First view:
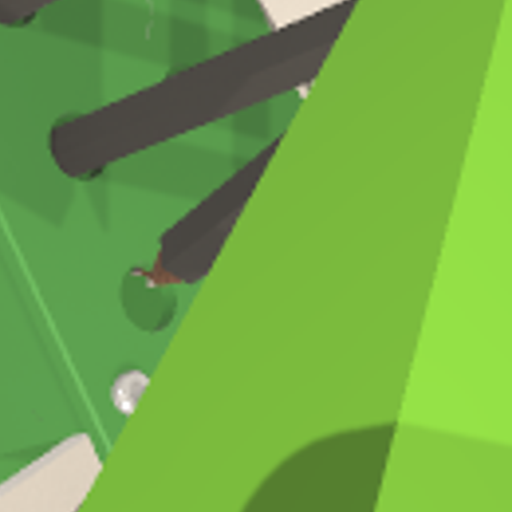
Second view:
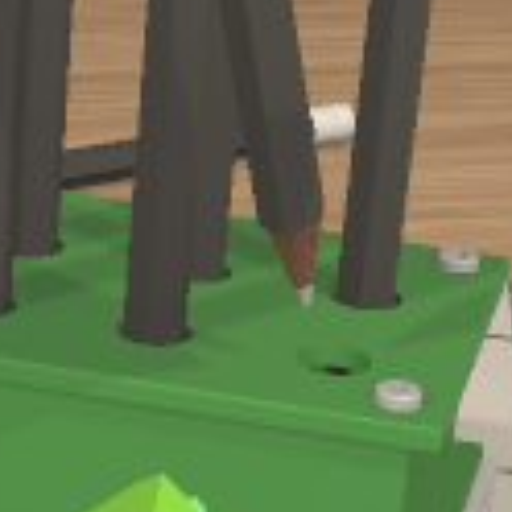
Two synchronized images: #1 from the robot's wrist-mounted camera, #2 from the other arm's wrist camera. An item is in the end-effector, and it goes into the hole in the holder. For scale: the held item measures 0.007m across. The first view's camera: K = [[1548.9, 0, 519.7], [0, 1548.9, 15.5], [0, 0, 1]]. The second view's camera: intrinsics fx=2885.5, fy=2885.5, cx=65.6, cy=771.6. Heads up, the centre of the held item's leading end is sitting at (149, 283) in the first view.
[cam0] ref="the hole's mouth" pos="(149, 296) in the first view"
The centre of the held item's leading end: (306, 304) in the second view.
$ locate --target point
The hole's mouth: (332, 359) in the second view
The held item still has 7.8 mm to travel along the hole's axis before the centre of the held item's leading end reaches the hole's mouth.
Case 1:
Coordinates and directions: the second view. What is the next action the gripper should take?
Swing the item's rear end 14° right and 9° away from the camera, pivoting on its leading end. Move the item 3.3 mm right and 5.4 mm away from the camera. Then slide it straight in.
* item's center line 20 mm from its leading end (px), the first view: (229, 220)
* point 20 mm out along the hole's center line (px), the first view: (267, 258)
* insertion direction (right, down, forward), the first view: [-0.78, 0.31, 0.55]
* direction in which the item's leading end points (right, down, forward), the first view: [-0.57, 0.44, 0.69]
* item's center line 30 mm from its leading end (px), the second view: (260, 30)
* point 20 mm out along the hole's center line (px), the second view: (354, 175)
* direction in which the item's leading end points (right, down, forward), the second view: [0.20, 0.77, 0.60]
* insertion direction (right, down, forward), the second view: [-0.06, 0.86, 0.51]
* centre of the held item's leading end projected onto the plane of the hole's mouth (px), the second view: (299, 376)
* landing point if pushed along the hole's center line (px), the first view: (104, 298)
